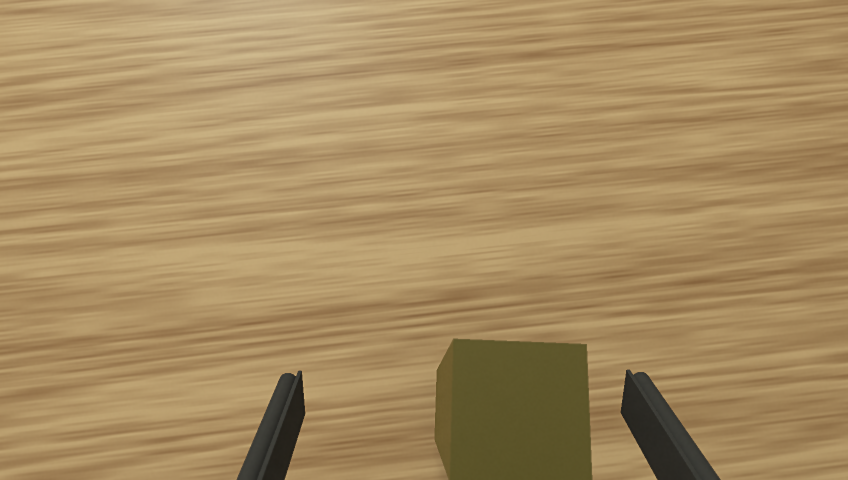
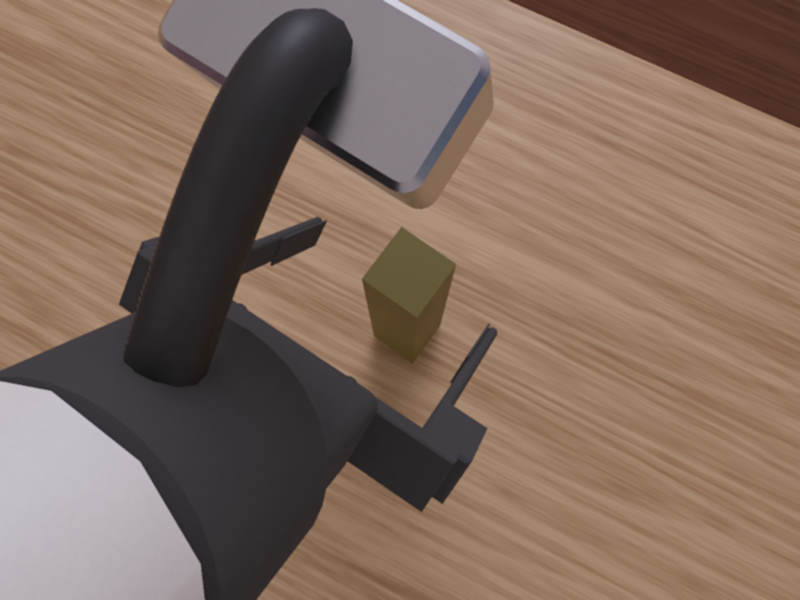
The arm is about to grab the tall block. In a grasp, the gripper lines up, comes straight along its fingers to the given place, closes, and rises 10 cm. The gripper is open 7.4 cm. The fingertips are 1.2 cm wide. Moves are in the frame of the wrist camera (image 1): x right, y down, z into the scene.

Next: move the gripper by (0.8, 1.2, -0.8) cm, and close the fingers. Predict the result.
It's held firmly, and lifts cleanly.

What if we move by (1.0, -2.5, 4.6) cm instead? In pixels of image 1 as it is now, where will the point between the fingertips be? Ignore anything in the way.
(484, 272)
